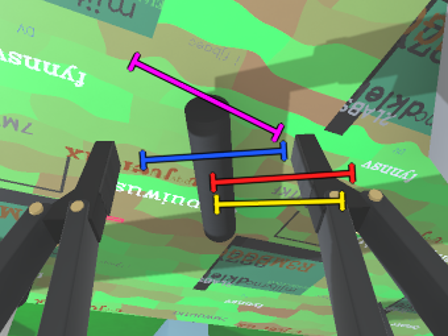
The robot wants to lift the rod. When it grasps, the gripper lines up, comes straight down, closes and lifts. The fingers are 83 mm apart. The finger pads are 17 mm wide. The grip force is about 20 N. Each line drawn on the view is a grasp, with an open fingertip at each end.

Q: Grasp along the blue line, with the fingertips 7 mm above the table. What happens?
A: It's held firmly, and lifts cleanly.
